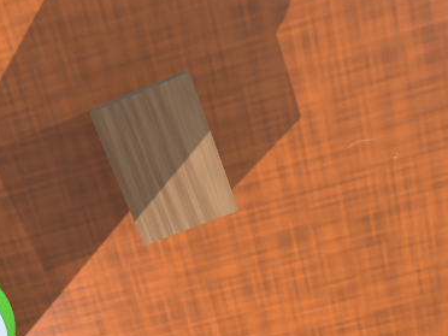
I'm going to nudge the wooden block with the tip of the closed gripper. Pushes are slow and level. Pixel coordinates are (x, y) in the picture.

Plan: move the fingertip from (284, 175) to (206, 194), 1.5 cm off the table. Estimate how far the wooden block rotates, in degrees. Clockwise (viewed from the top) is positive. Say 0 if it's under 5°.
33

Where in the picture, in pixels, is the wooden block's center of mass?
(164, 157)

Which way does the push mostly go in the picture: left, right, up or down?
left
